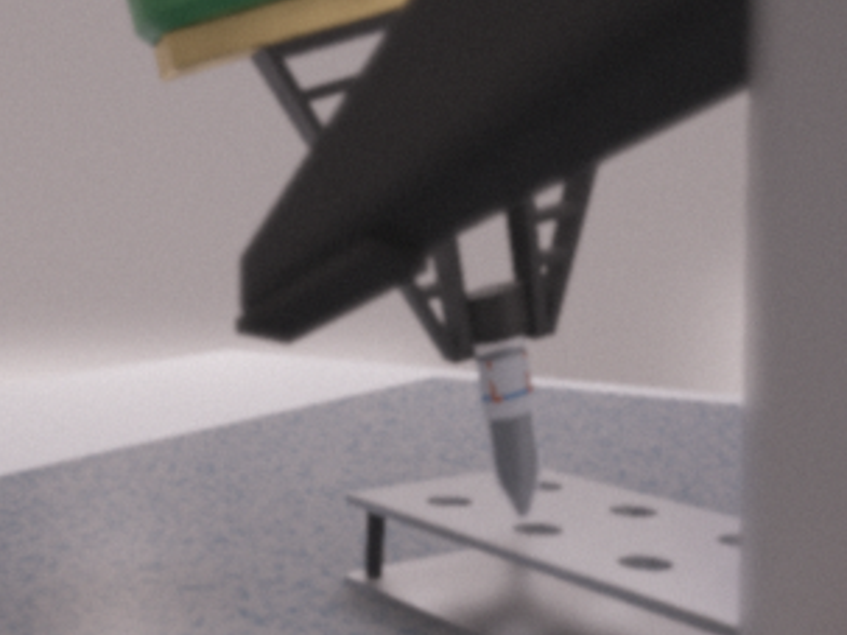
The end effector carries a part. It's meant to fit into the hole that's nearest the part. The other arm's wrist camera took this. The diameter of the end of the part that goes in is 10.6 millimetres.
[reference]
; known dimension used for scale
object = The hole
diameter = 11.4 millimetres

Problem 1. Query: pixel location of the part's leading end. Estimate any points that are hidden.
[524, 518]

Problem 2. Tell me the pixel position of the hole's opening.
[537, 529]

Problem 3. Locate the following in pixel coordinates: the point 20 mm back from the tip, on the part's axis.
[511, 430]

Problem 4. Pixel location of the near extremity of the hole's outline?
[537, 535]

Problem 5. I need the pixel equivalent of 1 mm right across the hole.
4.5

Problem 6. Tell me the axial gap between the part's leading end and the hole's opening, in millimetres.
4

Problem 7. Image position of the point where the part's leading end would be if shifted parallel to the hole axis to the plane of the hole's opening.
[522, 533]

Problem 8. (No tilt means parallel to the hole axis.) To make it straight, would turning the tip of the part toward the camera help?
Yes

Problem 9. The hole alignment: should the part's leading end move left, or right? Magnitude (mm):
3 mm right

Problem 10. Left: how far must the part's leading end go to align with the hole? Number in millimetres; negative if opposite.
-3

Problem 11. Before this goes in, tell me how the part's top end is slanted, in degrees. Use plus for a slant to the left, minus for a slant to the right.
+12.8°

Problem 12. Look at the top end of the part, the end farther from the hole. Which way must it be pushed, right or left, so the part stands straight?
Right

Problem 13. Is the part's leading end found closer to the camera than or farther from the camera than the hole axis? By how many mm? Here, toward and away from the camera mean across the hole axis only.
Hard to tell from this view: probably between 12 mm closer and 1 mm closer. I'd look again from closer, or from another side.
